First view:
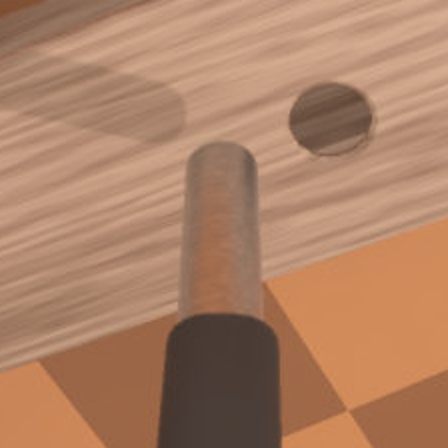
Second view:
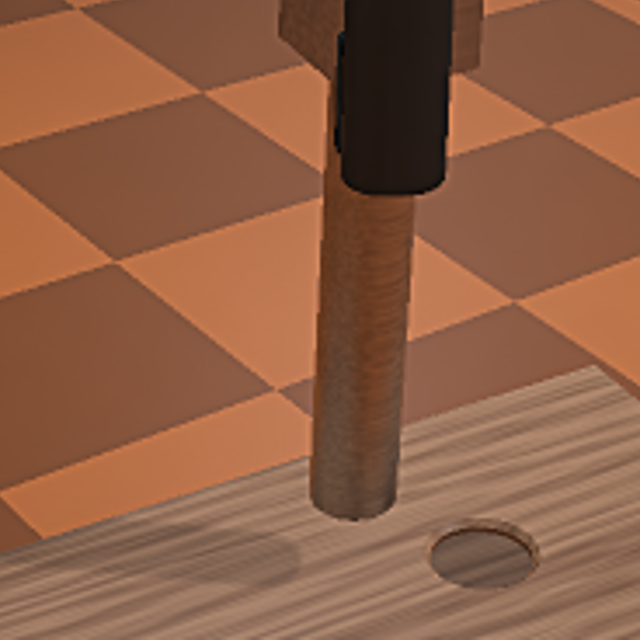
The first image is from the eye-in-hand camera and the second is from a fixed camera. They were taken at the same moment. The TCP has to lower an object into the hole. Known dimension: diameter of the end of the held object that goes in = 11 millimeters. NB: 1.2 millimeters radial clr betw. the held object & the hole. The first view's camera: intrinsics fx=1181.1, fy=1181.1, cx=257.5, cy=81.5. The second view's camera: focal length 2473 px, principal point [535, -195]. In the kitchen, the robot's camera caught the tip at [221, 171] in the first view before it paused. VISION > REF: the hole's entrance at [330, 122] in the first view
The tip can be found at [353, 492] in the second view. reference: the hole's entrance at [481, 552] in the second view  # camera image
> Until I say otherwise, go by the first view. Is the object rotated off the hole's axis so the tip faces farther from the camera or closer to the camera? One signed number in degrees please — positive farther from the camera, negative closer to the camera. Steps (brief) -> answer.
If it were straight, the object would be seen about 31° from end-on
It's seen about 35° from end-on
Its rear end leans 35 - 31 = 4° farther from the camera, so its tip points closer to the camera
Answer: -4

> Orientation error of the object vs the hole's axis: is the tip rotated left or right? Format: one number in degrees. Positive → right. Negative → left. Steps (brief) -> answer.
Tip at [221, 171]
30 mm back along its center line: [220, 304]
If it were straight, that would be at [220, 291]
The difference has a component of 1.9 px left
At about 7.77 px/mm, that's 1.9 / 7.77 = 0.2 mm
Its rear end leans asin(0.2 / 30) = 0° that way
Answer: 0

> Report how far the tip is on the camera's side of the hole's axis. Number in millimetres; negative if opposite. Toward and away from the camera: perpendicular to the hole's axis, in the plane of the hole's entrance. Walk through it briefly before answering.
The first view: tip at [221, 171], hole at [330, 122]
The second view: tip at [353, 492], hole at [481, 552]
Let g be the gap along the axis, d the offset away from the first view's camera, and s the offset to the right in the first view
s ≈ -17.4 mm
In the first view it looks 4.6 mm out along the axis: 0.48 g + 0.87 d + 0.08 s = 4.6
In the second view it looks 6.2 mm out along the axis: 0.82 g - 0.55 d + 0.17 s = 6.2
Solving: g = 11.5 mm, d = 0.5 mm
Answer: -0.5
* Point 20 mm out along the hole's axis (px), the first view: [341, 189]
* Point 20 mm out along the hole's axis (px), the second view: [490, 417]
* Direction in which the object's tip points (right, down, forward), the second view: [-0.07, 0.92, 0.38]
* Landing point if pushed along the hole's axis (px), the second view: [349, 571]
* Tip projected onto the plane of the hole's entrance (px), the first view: [222, 133]

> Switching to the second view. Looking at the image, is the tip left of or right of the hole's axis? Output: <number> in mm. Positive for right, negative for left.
-16.6

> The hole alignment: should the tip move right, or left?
Right
